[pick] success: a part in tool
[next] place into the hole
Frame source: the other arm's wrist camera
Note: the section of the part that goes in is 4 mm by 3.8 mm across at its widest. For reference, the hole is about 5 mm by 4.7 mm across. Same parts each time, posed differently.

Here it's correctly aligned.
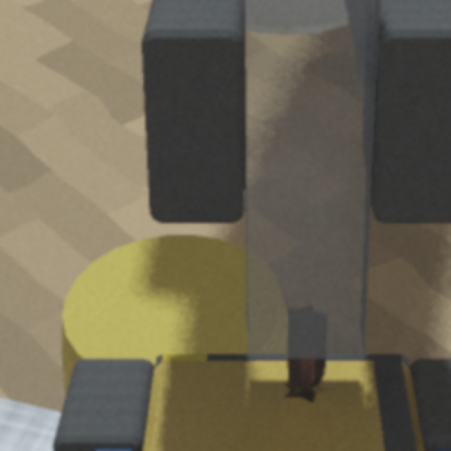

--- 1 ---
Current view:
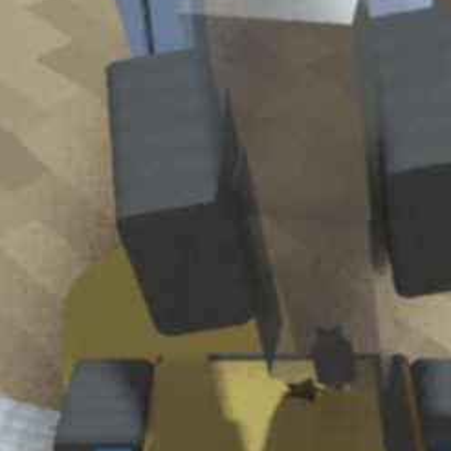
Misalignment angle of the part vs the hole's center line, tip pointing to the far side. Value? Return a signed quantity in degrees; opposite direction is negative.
30
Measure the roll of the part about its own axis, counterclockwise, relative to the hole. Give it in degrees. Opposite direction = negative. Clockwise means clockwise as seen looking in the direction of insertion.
-13
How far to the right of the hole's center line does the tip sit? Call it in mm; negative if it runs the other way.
3.2
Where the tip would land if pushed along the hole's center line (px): [336, 389]

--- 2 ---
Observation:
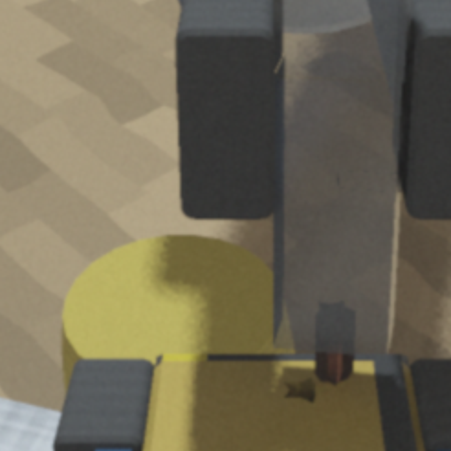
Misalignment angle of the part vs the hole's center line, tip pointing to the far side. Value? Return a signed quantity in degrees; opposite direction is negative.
0
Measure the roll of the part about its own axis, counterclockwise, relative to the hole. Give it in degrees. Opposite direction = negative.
-10
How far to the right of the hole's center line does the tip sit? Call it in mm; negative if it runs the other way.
2.8
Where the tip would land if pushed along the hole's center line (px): [332, 380]

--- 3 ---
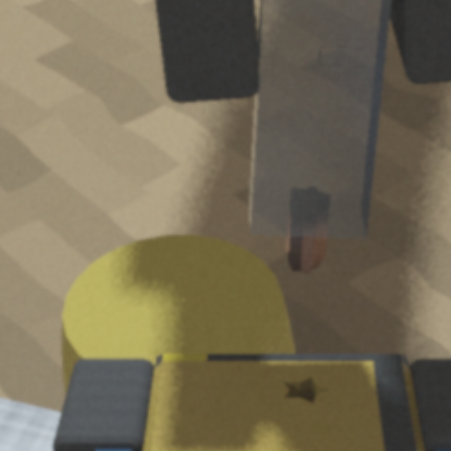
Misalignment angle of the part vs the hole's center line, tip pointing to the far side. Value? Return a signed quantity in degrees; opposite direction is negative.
0
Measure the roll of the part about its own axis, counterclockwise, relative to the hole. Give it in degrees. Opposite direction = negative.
1
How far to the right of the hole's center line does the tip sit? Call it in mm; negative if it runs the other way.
-0.3
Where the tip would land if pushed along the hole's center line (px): [301, 359]

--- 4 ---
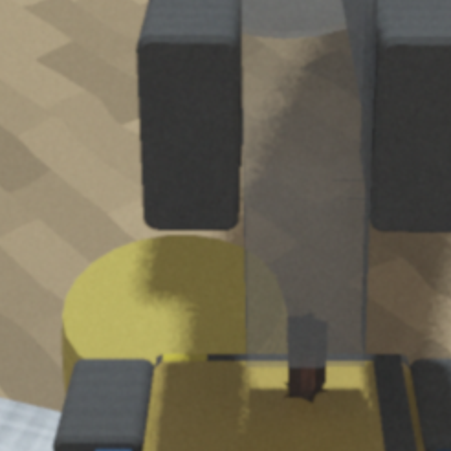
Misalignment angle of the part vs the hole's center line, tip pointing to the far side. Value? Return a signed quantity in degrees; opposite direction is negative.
0
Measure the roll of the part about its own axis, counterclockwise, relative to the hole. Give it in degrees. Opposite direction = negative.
0
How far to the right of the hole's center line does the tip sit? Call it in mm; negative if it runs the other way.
0.1
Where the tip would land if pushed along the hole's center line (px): [304, 397]

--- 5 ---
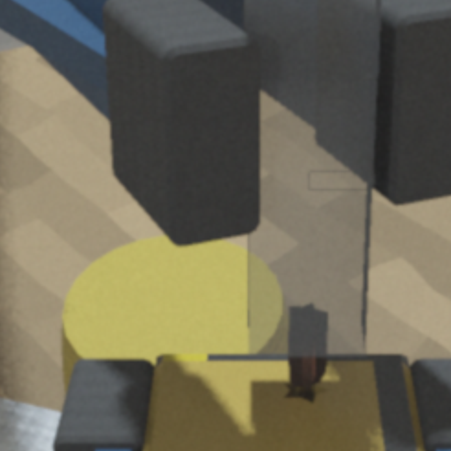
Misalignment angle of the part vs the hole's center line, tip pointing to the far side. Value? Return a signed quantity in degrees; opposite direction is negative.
0
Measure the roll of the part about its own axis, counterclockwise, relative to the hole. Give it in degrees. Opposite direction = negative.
0
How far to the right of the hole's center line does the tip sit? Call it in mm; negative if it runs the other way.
0.1
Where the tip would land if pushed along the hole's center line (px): [305, 389]

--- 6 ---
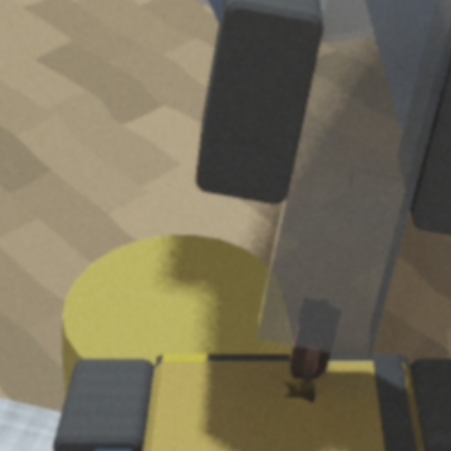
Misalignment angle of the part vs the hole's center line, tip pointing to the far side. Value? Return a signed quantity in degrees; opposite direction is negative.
-1
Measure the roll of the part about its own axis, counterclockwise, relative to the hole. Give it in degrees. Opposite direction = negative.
-3
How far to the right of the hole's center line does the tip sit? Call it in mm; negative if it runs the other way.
0.0
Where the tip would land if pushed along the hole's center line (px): [304, 381]

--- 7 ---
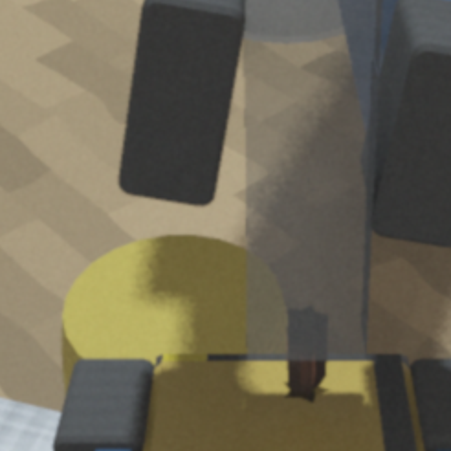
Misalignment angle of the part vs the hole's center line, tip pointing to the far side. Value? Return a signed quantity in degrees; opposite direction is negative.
0
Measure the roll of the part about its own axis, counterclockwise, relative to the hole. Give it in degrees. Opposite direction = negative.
1
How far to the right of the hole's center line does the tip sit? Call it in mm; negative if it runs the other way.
0.0
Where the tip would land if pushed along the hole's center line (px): [304, 401]
